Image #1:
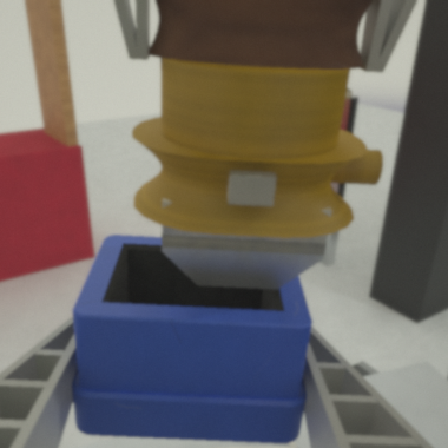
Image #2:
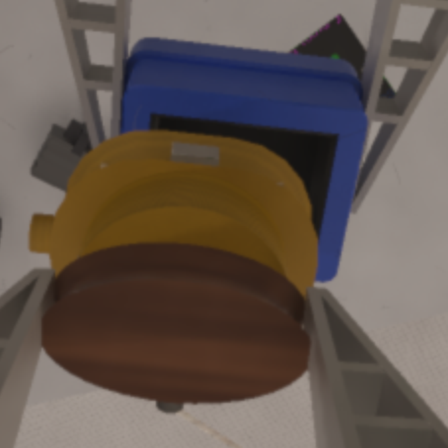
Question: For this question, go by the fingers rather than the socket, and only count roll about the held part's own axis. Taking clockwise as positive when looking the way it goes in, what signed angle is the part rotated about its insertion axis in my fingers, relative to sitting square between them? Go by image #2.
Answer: 2.0°

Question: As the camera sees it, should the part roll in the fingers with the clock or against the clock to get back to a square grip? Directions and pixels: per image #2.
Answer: against the clock

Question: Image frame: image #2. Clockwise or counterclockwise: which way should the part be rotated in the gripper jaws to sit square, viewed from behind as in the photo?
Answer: Counterclockwise

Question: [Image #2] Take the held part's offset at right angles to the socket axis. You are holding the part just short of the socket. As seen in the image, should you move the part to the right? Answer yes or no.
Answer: Yes
